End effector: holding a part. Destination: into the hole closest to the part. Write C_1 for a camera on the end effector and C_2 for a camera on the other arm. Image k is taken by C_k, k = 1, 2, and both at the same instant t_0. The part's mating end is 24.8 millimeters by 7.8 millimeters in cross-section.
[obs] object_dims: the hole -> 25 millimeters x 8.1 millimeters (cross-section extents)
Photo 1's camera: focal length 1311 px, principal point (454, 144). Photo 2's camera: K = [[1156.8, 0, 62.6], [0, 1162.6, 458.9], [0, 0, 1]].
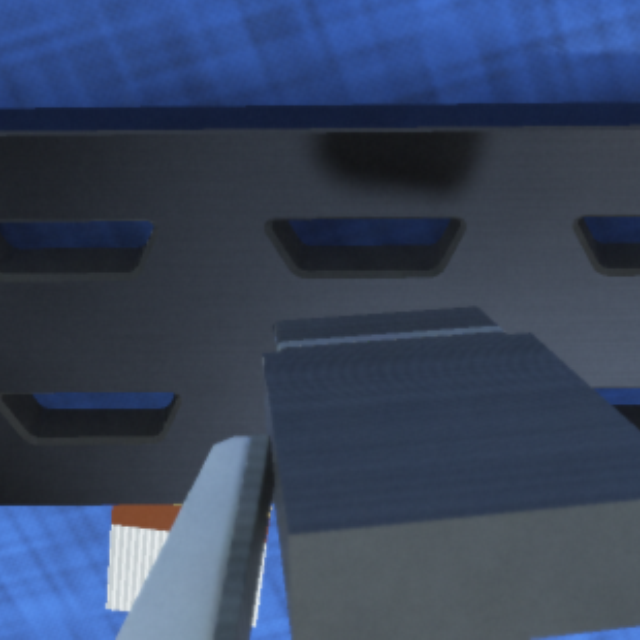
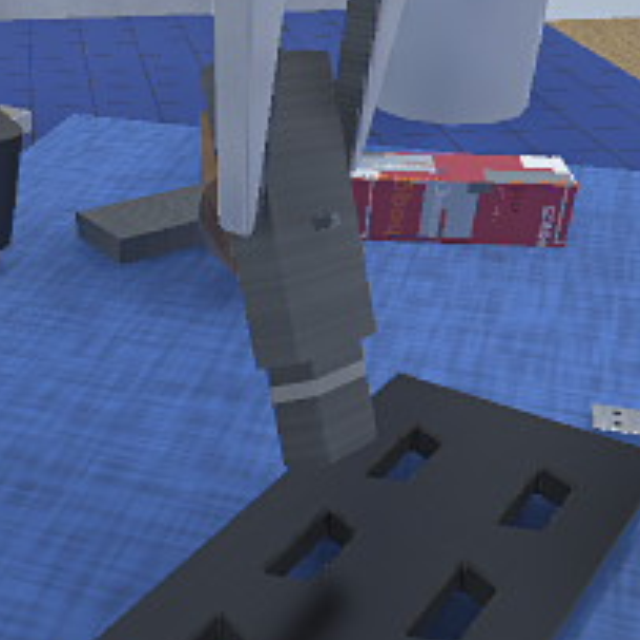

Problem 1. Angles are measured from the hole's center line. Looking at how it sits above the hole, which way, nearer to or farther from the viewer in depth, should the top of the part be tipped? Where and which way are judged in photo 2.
Toward the viewer
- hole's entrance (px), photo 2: (315, 545)
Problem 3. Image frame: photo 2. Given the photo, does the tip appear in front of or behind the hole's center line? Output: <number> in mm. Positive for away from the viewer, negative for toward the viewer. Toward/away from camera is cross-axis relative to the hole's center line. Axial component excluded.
2
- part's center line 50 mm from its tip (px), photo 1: (453, 479)
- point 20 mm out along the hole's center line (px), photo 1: (356, 338)
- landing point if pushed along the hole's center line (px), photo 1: (386, 252)
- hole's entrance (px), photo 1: (366, 248)
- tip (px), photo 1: (378, 344)
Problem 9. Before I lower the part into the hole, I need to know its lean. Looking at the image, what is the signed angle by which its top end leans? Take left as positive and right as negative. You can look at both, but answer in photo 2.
17°
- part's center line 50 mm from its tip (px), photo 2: (286, 176)
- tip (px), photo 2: (336, 451)
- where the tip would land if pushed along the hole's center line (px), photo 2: (325, 540)
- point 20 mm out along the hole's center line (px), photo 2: (326, 457)
